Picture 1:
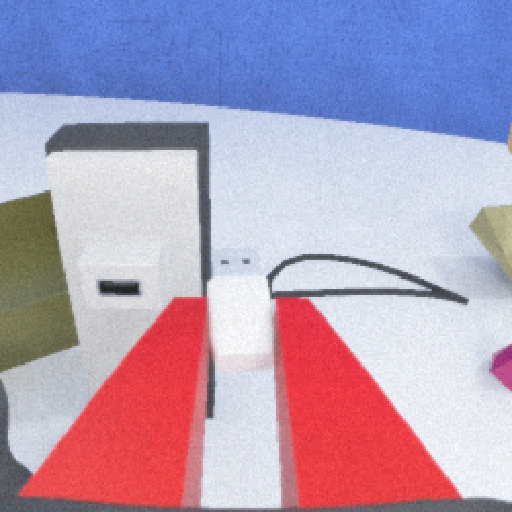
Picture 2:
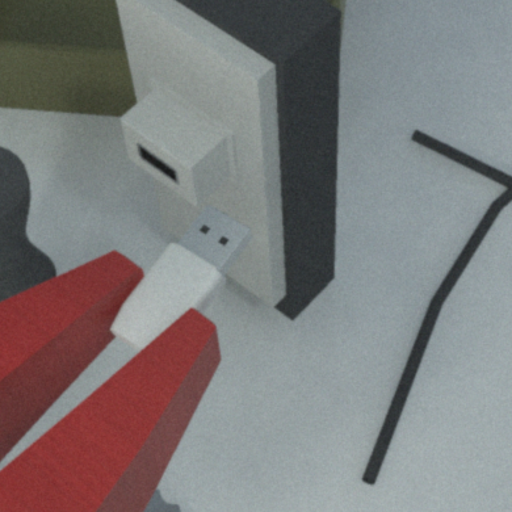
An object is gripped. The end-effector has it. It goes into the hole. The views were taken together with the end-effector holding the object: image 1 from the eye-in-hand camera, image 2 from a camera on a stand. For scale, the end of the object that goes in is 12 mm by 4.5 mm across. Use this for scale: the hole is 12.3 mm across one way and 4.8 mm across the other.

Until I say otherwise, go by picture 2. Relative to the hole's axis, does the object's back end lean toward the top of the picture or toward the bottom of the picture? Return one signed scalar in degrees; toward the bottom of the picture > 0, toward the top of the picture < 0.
9
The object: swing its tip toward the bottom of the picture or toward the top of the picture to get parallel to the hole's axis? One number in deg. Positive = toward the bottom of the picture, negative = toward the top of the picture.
9
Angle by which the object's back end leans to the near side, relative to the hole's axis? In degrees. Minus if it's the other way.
-7
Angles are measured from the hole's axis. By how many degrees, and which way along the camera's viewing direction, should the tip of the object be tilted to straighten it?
7° away from the camera
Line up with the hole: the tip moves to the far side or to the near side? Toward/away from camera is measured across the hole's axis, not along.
Far side
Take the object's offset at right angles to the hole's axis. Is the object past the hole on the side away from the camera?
No
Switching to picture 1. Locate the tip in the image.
(234, 253)
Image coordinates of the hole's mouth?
(119, 287)
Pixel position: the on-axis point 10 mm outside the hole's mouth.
(112, 307)
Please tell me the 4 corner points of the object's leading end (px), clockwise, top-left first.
(210, 247), (257, 246), (256, 259), (211, 260)
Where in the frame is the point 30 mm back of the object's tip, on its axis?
(242, 342)
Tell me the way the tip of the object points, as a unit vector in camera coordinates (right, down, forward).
[-0.09, -0.61, 0.79]
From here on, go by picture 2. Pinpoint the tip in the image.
(230, 219)
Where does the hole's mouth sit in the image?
(158, 163)
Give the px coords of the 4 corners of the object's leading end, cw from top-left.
(207, 202), (250, 228), (253, 236), (211, 211)
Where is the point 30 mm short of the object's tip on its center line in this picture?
(150, 325)
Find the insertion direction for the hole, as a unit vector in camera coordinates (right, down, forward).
[0.64, -0.66, 0.40]
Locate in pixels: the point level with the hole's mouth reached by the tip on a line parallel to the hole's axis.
(258, 193)
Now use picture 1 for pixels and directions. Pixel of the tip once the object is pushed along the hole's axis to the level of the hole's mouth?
(234, 236)
